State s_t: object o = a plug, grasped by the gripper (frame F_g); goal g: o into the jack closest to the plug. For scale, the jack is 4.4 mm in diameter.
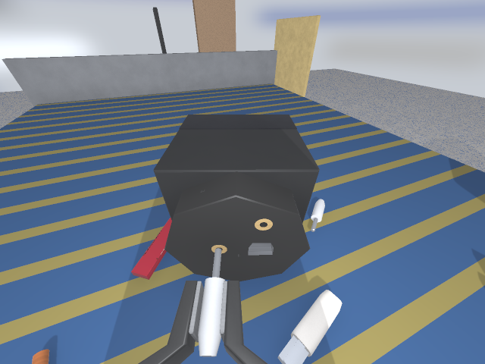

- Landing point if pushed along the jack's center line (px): (218, 245)

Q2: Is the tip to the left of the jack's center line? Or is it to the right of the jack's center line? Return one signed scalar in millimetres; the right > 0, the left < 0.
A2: -0.5
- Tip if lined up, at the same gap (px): (218, 252)

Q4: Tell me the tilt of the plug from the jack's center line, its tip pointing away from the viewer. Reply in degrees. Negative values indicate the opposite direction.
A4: -6

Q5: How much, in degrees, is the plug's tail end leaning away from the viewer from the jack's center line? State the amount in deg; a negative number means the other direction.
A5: 6
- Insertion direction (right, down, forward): [0.00, -0.63, 0.78]
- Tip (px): (218, 249)
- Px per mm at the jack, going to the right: 1.6
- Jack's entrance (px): (219, 249)

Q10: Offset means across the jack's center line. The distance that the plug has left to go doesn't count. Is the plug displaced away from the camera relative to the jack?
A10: No
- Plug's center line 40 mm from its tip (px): (210, 332)
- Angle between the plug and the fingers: 4 degrees
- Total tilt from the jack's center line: 6 degrees
